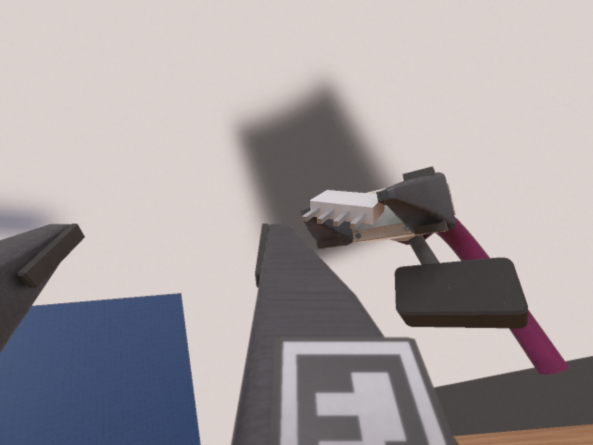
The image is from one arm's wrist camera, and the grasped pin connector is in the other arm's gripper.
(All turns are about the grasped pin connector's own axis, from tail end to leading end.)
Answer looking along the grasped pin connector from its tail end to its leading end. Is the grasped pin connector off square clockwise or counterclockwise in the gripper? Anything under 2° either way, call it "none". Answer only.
counterclockwise
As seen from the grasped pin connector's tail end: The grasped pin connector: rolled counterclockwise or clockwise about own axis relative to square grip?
counterclockwise
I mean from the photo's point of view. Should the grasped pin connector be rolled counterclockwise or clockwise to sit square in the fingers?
counterclockwise
